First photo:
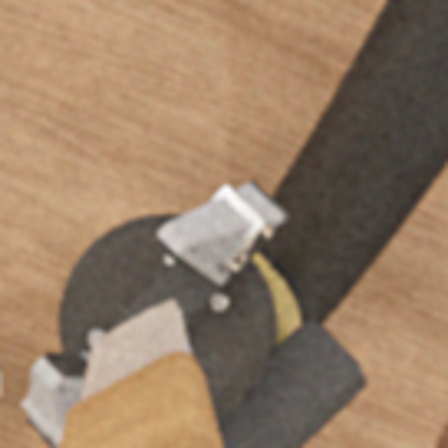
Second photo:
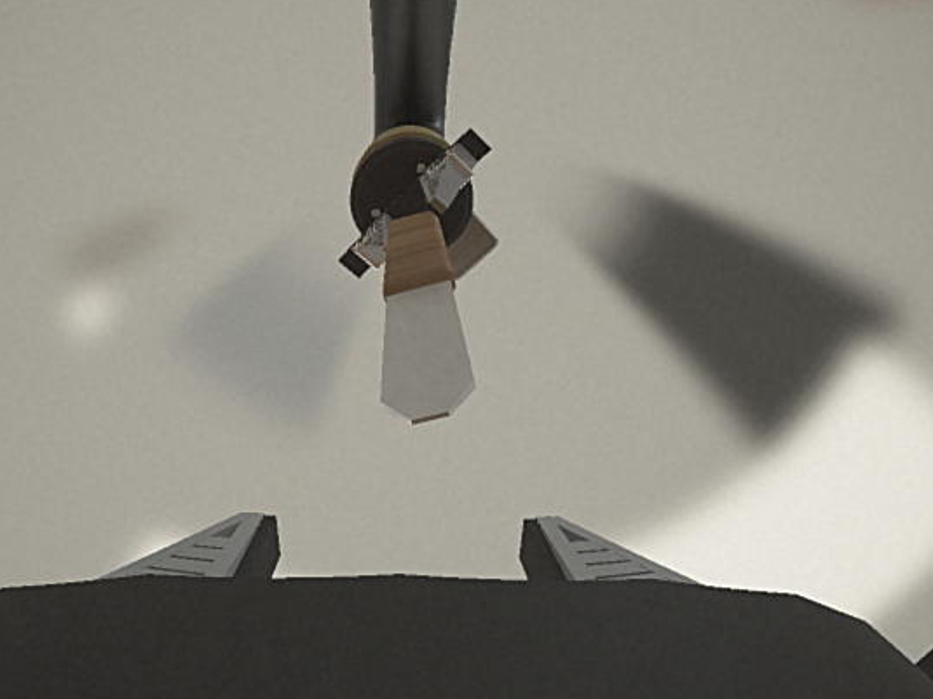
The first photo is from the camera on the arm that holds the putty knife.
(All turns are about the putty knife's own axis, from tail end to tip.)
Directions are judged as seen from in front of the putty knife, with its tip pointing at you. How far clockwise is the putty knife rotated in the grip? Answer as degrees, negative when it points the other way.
30.7

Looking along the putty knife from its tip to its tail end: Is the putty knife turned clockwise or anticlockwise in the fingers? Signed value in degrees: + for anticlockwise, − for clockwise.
-30.7

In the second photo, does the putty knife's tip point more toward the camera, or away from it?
toward

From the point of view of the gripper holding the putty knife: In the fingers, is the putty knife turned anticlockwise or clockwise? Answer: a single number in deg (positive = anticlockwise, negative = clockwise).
30.7
